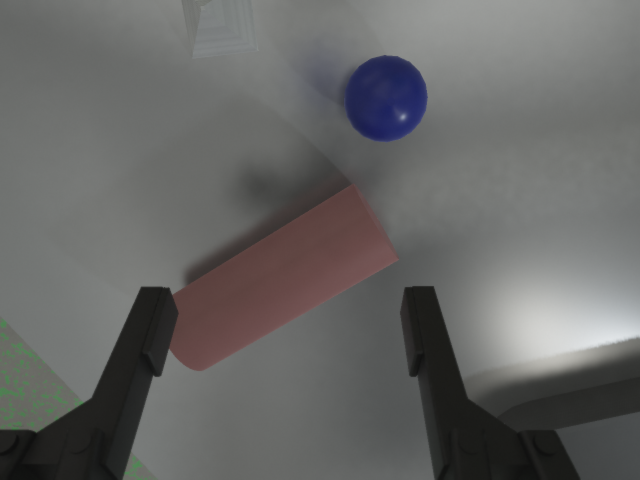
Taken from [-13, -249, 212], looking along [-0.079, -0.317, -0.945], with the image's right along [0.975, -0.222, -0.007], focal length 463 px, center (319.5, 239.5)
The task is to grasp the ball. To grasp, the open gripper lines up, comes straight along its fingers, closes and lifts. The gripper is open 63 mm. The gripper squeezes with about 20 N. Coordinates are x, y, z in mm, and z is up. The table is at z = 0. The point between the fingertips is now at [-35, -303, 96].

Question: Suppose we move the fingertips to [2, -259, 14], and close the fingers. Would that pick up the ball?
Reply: Yes.
